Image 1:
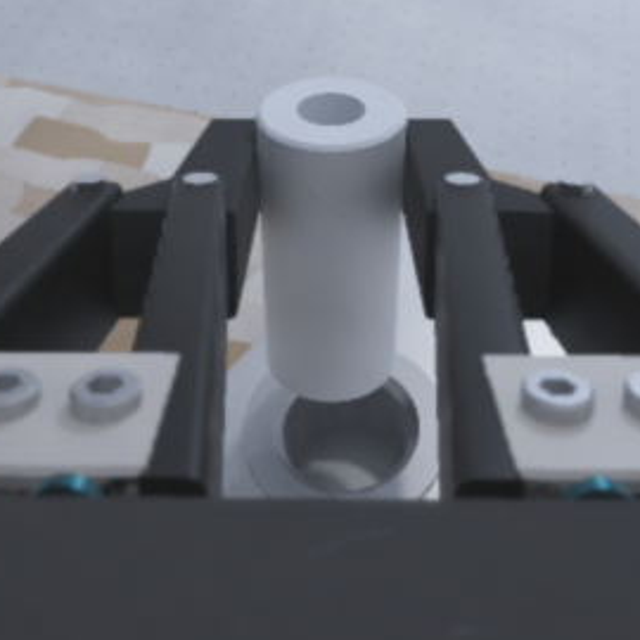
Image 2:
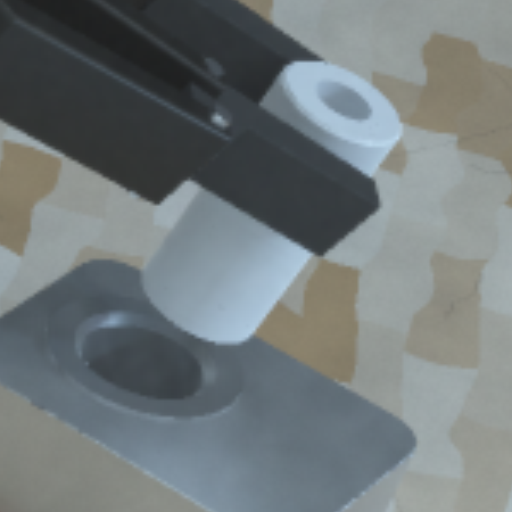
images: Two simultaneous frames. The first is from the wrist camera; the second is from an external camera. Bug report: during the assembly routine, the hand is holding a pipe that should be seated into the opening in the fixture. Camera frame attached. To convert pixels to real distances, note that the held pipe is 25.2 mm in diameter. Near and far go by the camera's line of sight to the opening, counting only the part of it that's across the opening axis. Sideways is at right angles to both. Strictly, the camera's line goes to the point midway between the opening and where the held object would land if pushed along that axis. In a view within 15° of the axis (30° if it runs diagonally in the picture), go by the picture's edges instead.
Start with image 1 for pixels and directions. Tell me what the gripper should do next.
Swing the pipe's rear end 4 deg left and 11 deg toward the camera, pivoting on its leading end. Shift the pipe 1.6 mm right and 6.7 mm toward the camera. Then slide it straight in.
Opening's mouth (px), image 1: (345, 424)
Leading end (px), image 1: (331, 353)
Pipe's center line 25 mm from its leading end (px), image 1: (331, 248)
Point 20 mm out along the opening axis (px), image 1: (340, 363)
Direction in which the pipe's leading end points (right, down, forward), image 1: [0.01, 0.88, 0.47]
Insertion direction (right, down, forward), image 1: [0.06, 0.78, 0.63]
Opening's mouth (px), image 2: (145, 355)
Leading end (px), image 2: (198, 300)
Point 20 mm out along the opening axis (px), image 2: (176, 277)
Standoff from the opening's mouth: 14.1 mm
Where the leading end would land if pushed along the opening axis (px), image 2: (175, 354)
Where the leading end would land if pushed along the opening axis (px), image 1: (334, 396)

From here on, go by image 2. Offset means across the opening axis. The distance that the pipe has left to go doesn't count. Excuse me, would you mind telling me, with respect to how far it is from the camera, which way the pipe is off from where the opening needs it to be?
Too far from the camera
